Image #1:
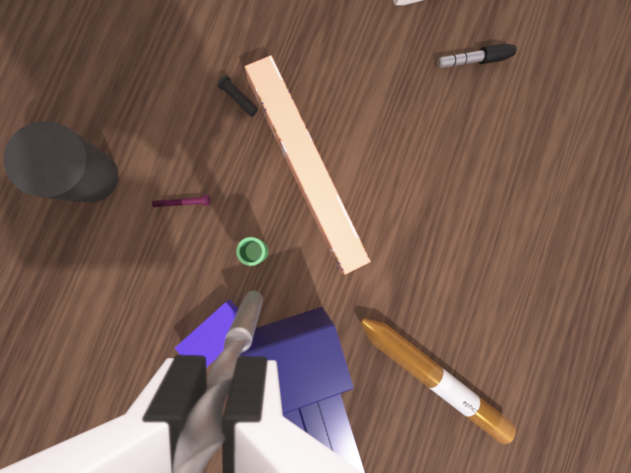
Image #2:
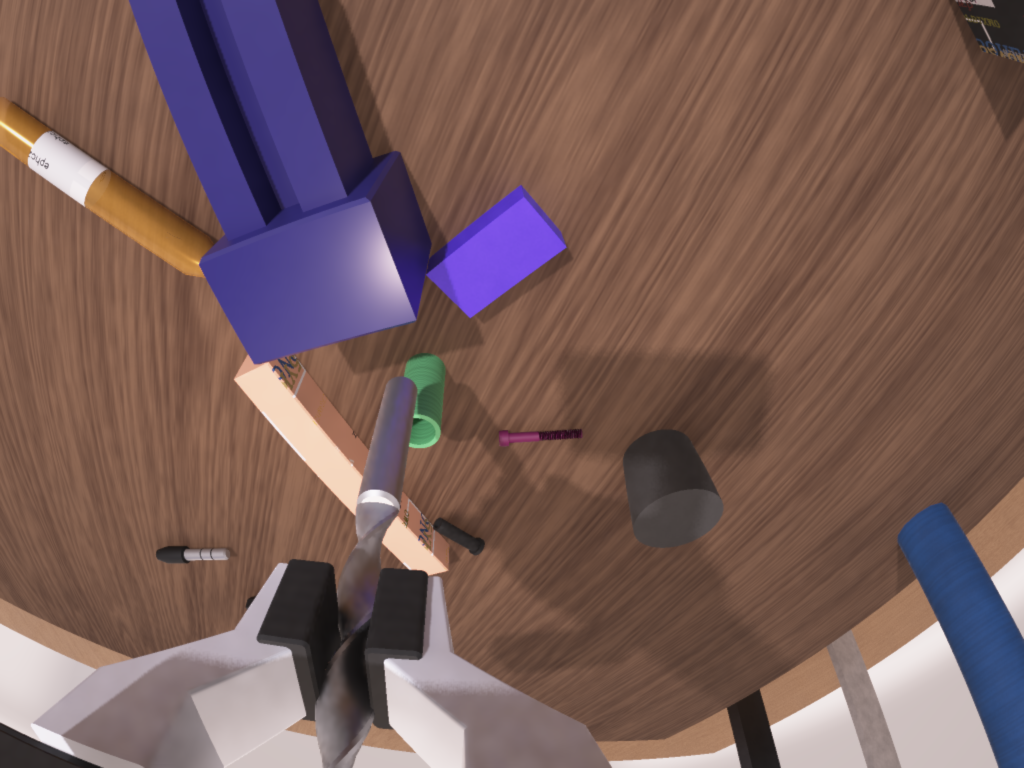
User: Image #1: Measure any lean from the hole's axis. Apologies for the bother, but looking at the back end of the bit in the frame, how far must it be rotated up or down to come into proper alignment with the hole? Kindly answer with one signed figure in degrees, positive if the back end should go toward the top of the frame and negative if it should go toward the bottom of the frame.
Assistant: +8.0°

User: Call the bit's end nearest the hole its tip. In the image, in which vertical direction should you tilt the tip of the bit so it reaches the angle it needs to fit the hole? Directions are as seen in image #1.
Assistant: Down

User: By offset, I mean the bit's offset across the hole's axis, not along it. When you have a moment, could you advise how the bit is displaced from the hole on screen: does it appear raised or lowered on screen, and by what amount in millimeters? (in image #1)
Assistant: Lowered, 22 mm

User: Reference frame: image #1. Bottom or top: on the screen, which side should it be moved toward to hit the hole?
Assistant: top

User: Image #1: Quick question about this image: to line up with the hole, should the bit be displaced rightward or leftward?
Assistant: It should be displaced leftward.

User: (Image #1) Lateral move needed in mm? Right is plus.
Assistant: -2 mm
